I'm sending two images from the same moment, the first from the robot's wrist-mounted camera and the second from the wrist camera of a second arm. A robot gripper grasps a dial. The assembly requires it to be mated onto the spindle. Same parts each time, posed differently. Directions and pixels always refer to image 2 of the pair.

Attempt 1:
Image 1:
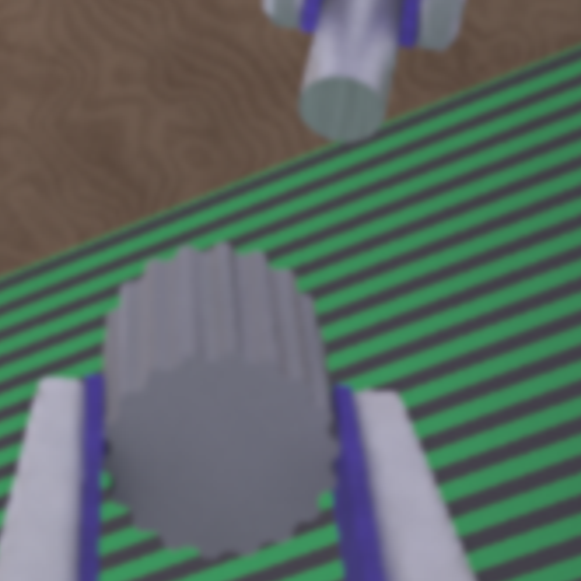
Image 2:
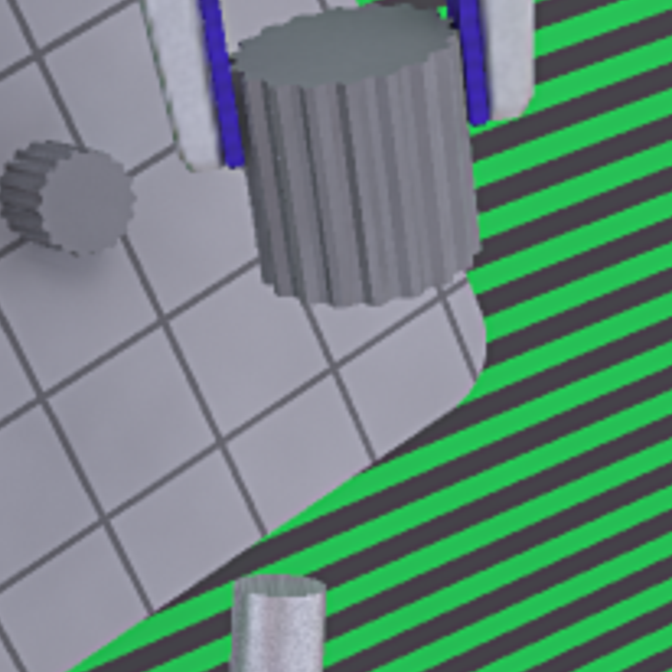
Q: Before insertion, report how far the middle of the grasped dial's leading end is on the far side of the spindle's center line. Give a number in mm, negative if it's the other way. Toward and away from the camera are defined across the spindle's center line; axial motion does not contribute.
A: 5
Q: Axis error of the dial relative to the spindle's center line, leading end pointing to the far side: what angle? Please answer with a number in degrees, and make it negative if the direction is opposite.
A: 20
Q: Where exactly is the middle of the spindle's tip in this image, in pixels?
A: [279, 585]
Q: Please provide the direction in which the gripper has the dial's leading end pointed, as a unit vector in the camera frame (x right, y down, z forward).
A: [0.17, 0.85, 0.49]

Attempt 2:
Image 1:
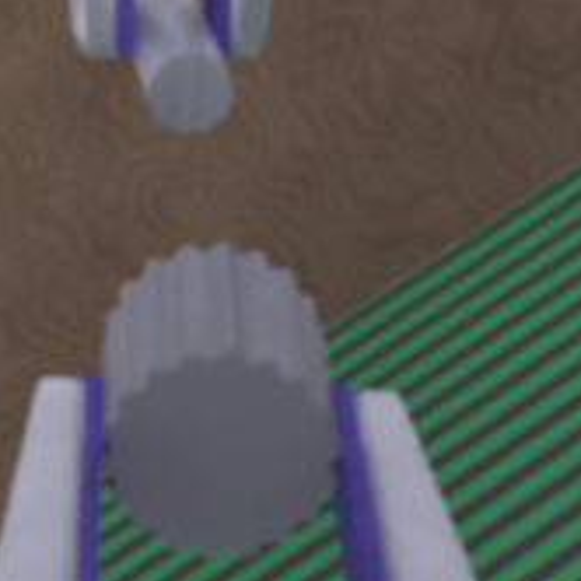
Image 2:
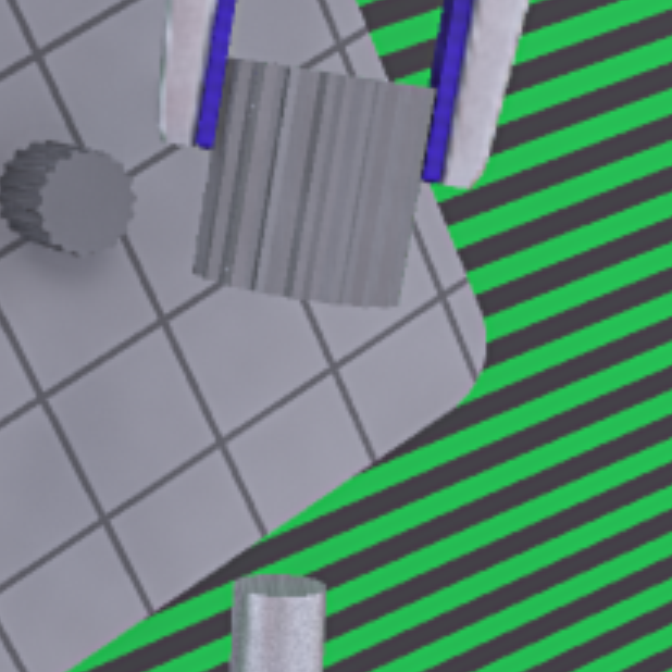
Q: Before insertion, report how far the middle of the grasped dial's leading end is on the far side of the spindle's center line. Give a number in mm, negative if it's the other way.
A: 13
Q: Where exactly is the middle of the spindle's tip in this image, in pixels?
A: [279, 585]
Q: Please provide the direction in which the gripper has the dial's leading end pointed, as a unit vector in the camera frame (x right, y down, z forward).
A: [-0.15, 0.97, 0.20]

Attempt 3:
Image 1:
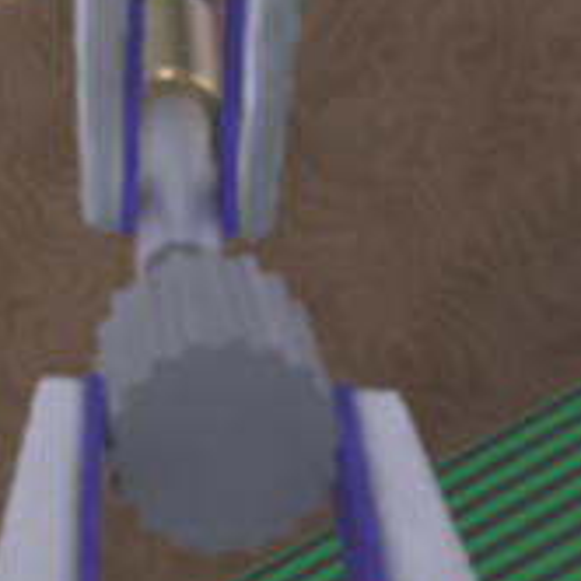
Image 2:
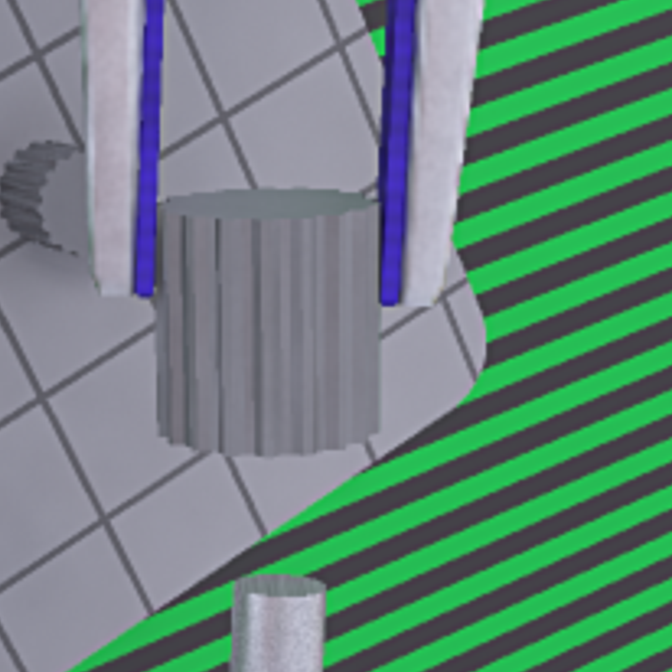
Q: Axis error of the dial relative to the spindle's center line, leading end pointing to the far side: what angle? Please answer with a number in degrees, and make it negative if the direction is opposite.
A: 4
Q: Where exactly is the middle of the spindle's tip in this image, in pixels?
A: [279, 585]
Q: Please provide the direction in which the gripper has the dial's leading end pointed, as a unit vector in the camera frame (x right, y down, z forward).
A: [0.03, 0.96, 0.26]

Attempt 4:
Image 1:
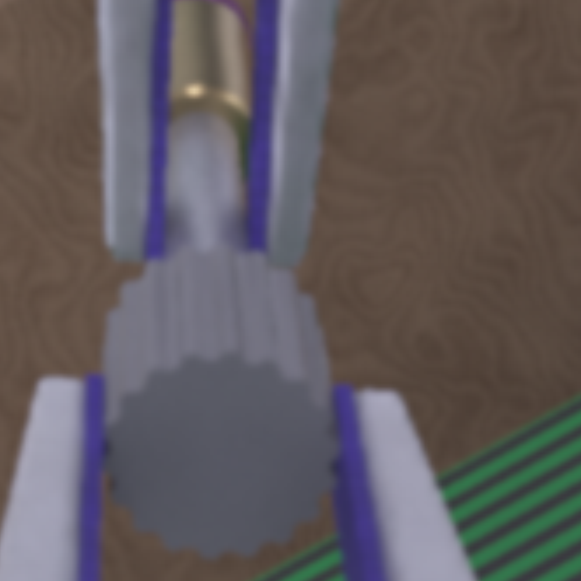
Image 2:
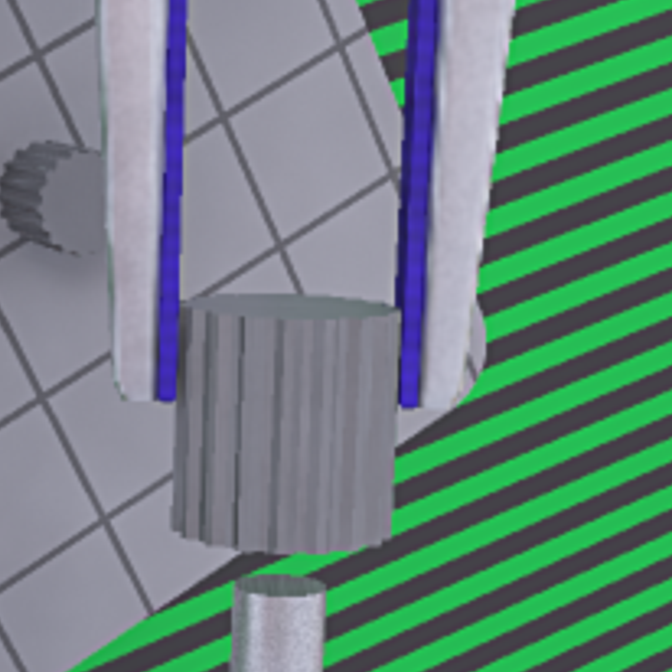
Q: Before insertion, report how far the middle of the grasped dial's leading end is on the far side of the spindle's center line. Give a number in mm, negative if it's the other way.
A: 0
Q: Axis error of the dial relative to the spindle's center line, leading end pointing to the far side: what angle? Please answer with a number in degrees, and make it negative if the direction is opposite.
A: 0
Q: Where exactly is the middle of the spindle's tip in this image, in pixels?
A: [279, 585]
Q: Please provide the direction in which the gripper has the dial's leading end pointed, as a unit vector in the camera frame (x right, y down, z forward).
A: [-0.02, 0.98, 0.20]

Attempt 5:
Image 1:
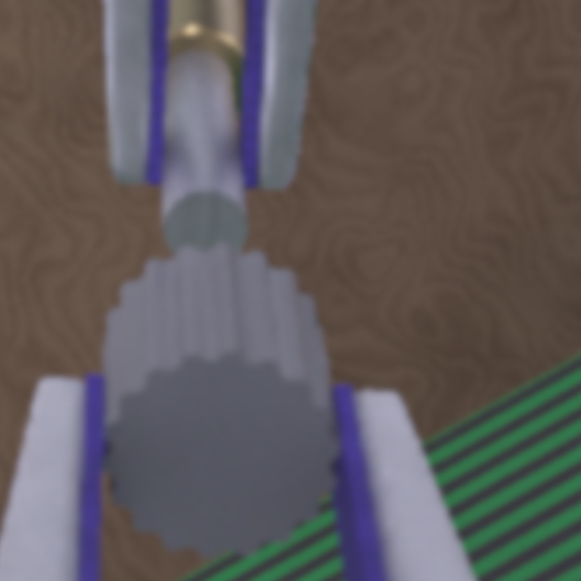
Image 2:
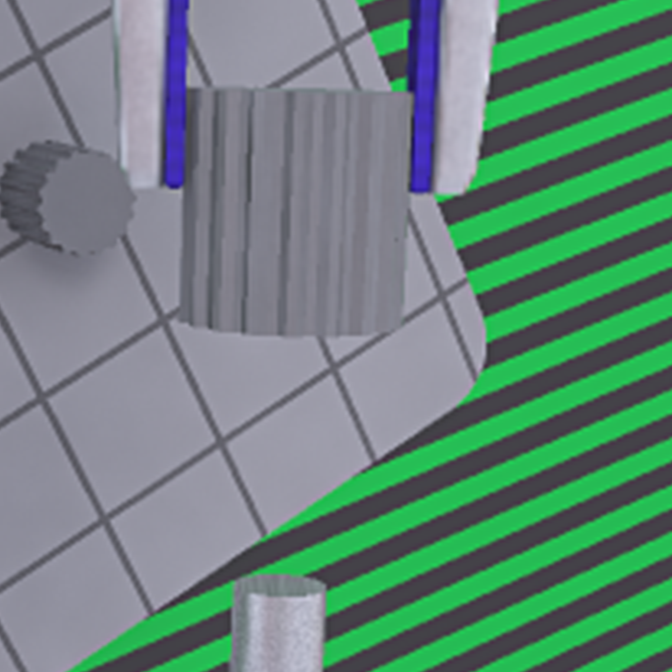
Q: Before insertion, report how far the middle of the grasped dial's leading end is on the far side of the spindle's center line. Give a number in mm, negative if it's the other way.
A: 0
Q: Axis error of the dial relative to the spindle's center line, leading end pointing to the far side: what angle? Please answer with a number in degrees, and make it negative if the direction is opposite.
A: 0
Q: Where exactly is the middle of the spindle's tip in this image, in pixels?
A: [279, 585]
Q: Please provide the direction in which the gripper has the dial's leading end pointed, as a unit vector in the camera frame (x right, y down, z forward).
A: [-0.02, 0.98, 0.20]
